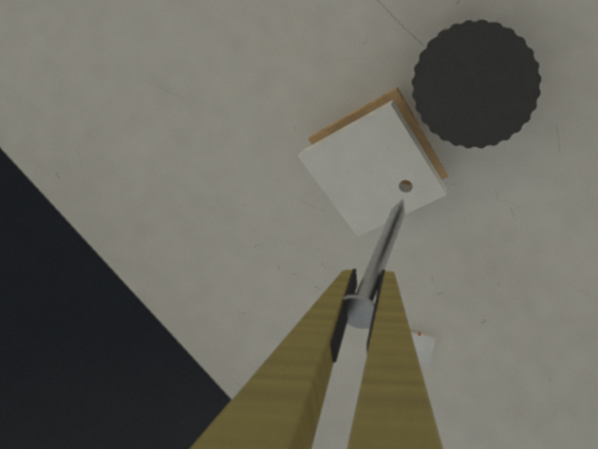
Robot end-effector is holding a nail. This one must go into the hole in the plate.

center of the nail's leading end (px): (402, 199)
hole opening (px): (405, 186)
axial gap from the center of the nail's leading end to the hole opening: 18.1 mm
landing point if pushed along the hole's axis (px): (406, 178)

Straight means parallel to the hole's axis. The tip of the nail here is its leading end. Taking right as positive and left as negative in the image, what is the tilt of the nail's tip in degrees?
7°

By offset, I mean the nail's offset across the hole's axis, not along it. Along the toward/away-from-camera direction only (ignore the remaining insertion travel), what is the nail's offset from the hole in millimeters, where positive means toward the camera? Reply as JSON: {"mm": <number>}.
{"mm": 3.7}

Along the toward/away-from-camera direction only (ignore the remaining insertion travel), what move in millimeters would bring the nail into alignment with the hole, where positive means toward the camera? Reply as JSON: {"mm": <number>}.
{"mm": -3.7}

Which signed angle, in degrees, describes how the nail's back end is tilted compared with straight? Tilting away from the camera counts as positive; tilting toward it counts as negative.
+6°

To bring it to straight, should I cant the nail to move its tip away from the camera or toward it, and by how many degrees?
Tip away from the camera, 6°
